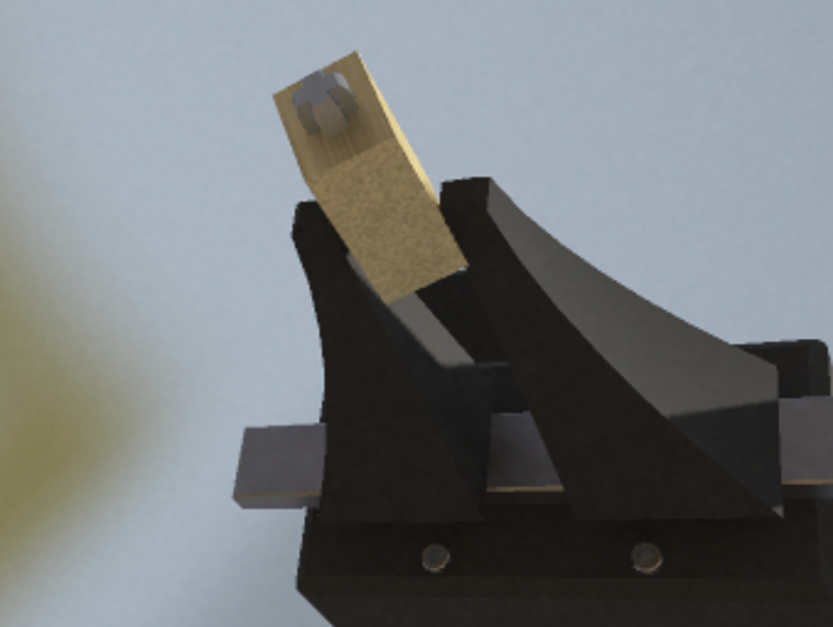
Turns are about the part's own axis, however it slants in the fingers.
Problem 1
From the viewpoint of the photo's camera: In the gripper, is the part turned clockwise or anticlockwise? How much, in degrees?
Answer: 24° anticlockwise
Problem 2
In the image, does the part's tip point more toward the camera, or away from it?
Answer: Toward
